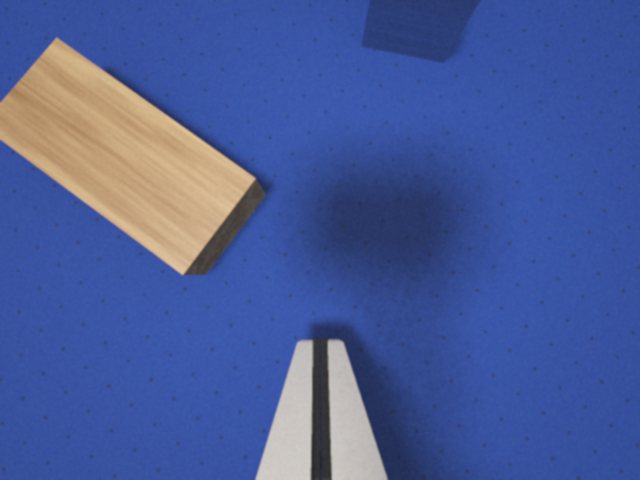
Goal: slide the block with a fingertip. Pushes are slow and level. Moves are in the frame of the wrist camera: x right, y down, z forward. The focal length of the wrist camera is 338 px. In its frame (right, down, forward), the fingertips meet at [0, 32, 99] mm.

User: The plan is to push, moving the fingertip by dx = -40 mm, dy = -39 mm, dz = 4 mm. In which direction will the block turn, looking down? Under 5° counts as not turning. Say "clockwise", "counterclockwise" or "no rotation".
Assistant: no rotation
